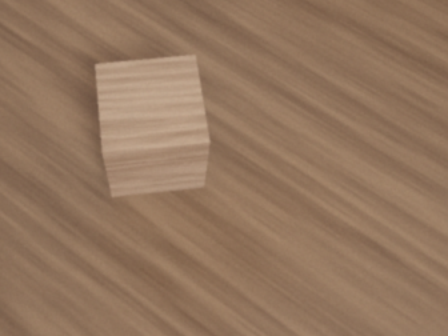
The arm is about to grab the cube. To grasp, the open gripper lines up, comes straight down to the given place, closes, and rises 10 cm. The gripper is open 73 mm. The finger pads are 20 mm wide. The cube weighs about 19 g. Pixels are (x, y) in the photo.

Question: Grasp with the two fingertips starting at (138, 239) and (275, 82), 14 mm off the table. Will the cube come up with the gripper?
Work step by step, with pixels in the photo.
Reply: Way in: clear.
The fingers overlap it by 18 mm from their tips.
They meet a corner or a slope.
That's too steep for friction to hold.
Answer: No
